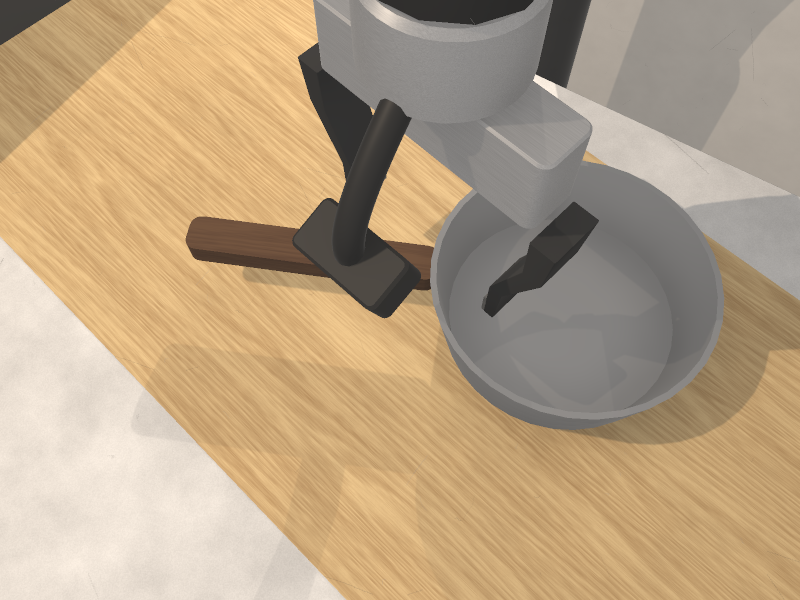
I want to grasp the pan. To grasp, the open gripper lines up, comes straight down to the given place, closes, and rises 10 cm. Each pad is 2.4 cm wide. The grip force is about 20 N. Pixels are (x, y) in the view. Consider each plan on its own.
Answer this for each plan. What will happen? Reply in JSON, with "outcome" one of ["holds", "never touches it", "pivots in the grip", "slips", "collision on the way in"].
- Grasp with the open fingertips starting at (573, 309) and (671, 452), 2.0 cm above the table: {"outcome": "pivots in the grip"}
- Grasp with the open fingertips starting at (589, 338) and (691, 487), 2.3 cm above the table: {"outcome": "pivots in the grip"}
